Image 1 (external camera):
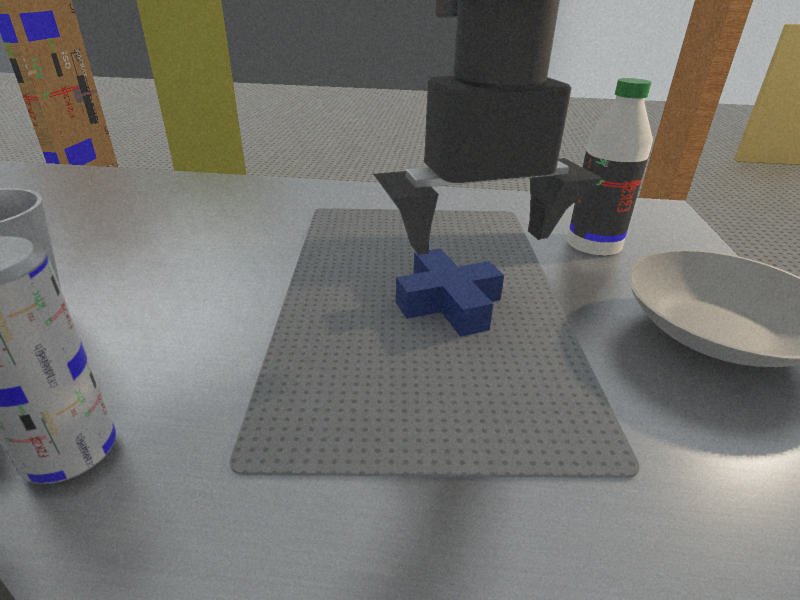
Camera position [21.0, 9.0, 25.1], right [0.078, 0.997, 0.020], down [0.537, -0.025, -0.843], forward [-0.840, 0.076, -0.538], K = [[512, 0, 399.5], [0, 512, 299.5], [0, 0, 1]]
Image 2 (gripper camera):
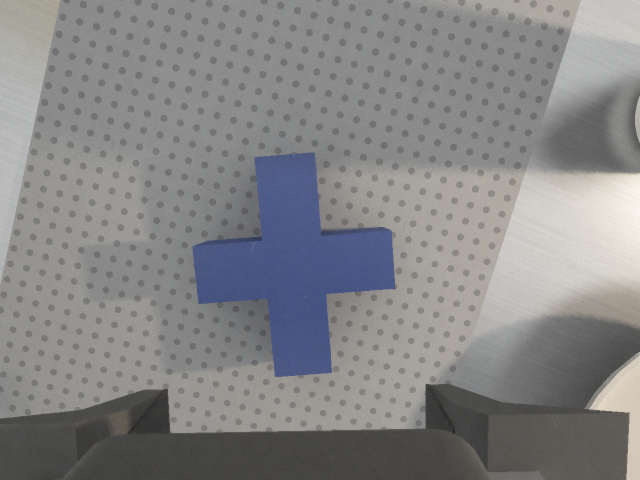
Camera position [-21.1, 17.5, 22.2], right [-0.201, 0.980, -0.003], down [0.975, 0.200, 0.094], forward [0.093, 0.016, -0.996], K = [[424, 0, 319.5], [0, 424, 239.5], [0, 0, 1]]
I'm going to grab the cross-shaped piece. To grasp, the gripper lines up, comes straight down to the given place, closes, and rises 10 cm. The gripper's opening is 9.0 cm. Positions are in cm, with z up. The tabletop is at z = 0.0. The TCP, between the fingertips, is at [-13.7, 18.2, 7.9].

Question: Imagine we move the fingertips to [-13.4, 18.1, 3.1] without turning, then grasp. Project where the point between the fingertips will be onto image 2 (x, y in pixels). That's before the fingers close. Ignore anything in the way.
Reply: [300, 363]

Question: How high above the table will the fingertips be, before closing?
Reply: 3.1 cm

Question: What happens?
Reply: The fingers miss it, and close on air.

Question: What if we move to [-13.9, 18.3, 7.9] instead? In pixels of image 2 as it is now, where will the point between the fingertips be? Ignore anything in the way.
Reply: [301, 404]

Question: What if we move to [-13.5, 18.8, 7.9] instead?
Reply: [314, 418]

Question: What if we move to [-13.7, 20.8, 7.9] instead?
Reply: [369, 423]

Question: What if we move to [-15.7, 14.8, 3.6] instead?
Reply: [238, 304]

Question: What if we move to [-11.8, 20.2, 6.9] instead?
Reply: [340, 451]

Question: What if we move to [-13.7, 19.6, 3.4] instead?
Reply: [333, 366]

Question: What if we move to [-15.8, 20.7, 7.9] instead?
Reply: [379, 367]
